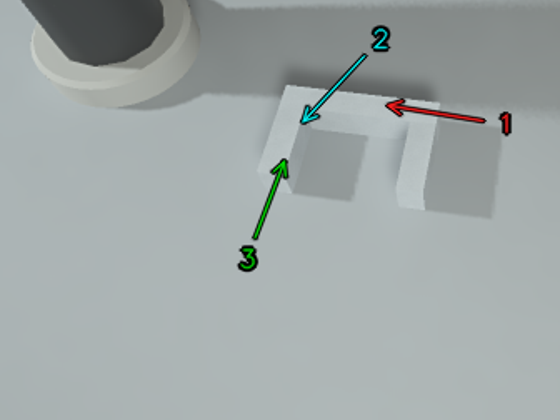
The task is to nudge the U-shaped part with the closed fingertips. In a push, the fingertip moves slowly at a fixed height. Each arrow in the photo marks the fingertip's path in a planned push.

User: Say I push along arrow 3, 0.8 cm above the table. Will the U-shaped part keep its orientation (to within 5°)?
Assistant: No
